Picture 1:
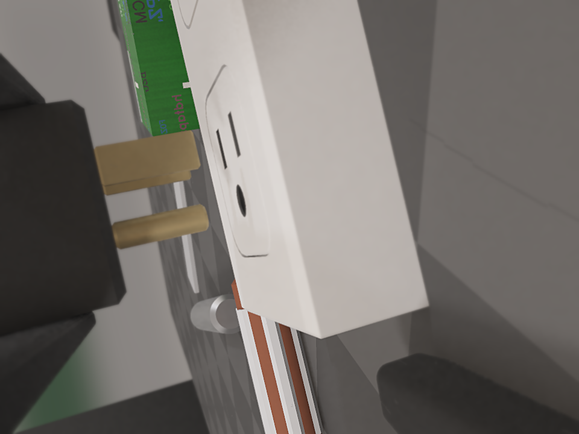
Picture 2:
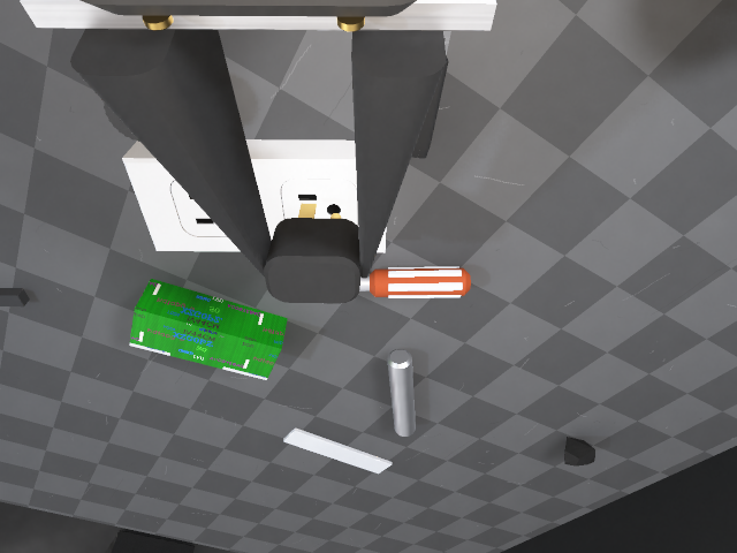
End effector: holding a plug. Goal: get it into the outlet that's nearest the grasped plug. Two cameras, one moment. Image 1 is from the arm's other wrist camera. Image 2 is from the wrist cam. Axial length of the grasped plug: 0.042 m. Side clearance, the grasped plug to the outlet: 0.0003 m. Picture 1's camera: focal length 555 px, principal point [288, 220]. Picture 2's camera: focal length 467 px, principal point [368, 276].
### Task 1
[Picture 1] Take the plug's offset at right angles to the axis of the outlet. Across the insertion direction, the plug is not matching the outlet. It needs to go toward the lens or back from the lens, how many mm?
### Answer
Back from the lens, 1.3 mm.
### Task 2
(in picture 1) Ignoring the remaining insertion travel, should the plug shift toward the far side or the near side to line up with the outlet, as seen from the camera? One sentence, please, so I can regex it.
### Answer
It should shift toward the far side.
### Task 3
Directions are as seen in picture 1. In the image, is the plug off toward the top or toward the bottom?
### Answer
Bottom
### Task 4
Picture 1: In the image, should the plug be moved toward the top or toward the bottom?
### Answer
Top
